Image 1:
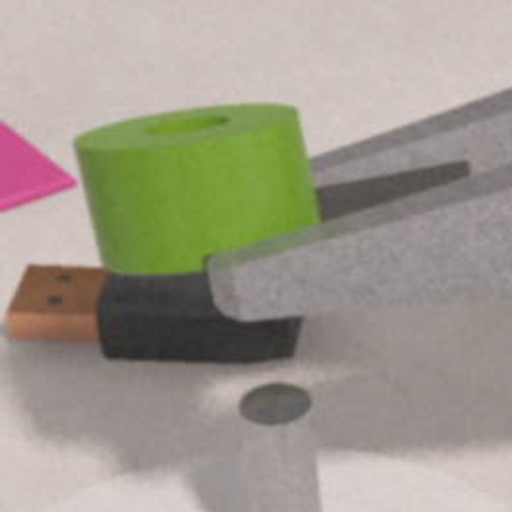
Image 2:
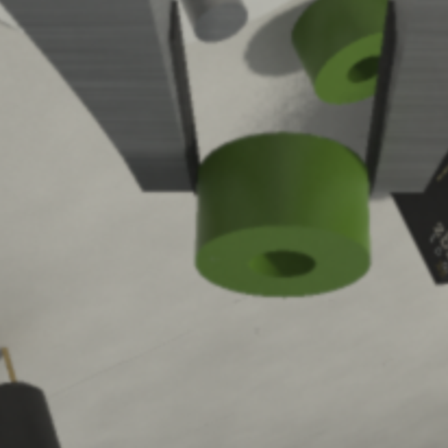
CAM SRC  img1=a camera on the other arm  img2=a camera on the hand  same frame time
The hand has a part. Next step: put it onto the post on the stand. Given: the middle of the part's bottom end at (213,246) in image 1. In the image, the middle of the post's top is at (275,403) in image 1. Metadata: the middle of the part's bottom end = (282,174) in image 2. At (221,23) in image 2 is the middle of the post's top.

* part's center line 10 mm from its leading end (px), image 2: (282,246)
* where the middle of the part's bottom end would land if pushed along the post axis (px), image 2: (223,42)
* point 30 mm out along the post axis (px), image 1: (248,167)

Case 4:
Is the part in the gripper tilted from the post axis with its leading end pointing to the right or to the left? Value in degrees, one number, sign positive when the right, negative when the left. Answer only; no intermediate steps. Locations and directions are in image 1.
5

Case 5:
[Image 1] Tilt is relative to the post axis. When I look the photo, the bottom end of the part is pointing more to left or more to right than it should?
right
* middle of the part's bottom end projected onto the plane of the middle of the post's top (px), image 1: (234,413)

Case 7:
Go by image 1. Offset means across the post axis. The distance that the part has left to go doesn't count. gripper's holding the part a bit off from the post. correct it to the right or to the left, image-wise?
to the right
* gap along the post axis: 22 mm
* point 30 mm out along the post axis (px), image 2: (307,214)

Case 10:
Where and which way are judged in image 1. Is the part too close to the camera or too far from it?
Too close

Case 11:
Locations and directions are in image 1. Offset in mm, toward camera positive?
1 mm
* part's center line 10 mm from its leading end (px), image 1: (192,149)

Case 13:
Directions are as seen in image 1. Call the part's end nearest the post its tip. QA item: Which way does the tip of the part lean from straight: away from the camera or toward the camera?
The tip leans 21° toward the camera.

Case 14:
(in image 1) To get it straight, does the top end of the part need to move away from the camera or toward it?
Toward

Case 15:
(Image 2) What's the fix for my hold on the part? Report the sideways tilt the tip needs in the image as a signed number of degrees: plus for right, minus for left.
-21°
